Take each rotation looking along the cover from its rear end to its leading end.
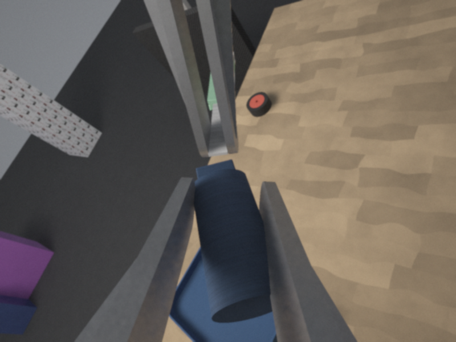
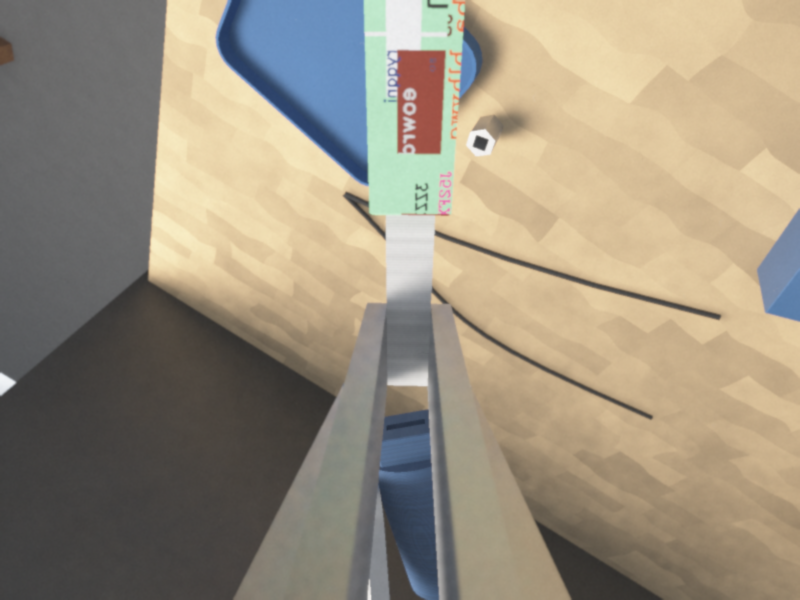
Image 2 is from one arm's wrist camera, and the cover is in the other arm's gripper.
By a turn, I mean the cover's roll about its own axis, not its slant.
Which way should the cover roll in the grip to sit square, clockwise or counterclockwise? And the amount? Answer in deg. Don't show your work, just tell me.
Clockwise, 11 degrees

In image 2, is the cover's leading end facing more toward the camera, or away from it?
Toward
